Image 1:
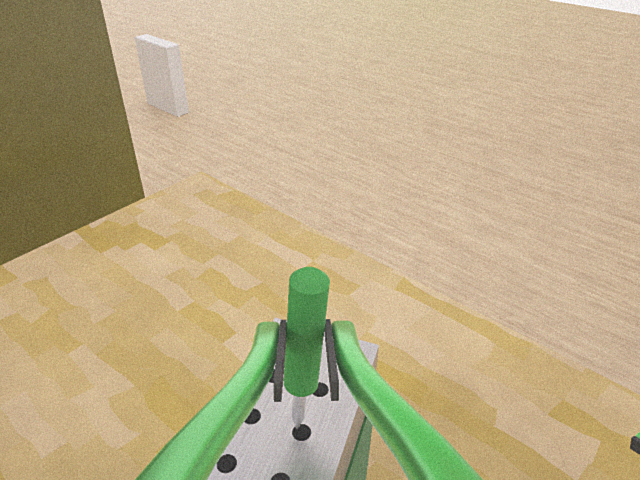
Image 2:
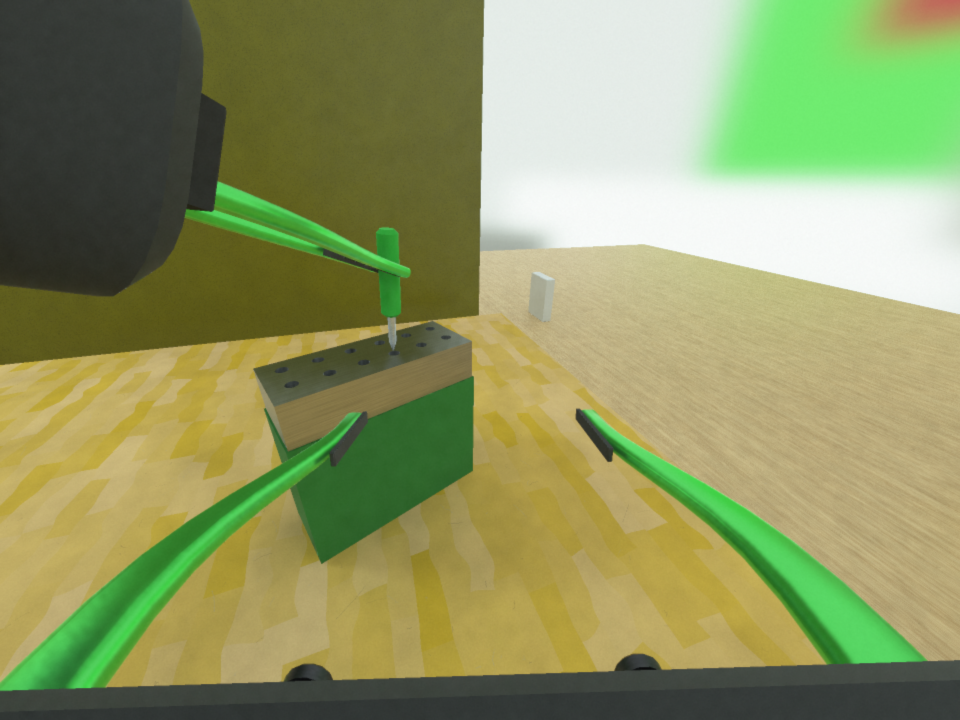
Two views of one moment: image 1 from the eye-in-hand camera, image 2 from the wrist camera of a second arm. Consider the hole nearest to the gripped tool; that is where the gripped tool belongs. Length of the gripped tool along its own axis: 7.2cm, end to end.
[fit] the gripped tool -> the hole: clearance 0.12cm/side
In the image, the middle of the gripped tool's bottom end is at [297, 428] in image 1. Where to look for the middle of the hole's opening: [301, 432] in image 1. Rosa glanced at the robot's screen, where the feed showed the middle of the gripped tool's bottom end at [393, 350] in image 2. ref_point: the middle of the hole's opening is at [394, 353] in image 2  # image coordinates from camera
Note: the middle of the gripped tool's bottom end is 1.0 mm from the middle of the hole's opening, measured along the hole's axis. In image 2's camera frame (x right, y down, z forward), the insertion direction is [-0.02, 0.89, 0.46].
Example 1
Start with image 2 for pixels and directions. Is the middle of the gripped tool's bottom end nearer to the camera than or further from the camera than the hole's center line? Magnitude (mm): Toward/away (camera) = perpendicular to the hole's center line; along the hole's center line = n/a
Further, 2 mm

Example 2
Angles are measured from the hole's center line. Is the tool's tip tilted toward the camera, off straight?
No.

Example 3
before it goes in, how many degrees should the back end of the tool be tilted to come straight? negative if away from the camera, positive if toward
-3°

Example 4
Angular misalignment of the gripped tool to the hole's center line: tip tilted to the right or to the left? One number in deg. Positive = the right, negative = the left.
-3

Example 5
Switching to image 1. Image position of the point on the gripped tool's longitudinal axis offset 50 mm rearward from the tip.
[305, 330]

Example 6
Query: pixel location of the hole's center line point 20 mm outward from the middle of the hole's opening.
[300, 397]

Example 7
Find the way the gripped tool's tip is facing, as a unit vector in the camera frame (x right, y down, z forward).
[-0.07, 0.80, 0.60]

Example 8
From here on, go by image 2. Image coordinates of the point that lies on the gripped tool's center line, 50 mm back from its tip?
[389, 270]

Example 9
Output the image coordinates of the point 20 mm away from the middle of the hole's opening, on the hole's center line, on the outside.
[390, 323]

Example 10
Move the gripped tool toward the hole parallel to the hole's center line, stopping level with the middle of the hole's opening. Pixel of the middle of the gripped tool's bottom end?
[393, 351]

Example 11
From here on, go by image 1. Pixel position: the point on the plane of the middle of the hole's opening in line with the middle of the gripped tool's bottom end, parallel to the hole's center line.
[297, 429]

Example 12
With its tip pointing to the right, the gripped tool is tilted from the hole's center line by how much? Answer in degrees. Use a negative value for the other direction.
-4
